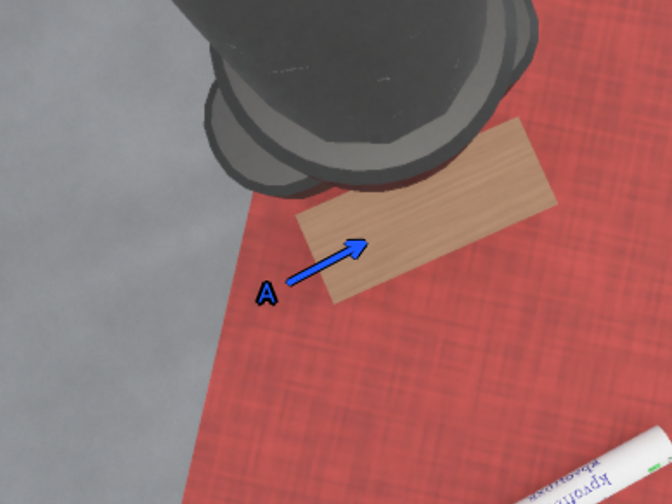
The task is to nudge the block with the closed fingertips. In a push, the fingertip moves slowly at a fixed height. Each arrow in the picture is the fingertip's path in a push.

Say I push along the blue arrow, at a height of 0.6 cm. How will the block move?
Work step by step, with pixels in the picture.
The push goes from (289, 282) to (363, 243).
In the picture, it goes mostly right.
The center of mass is at (425, 210).
The push's line passes through the center of mass.
Pushing right, through the center of mass, slides it with almost no turn.
Answer: It slides along with almost no turn.
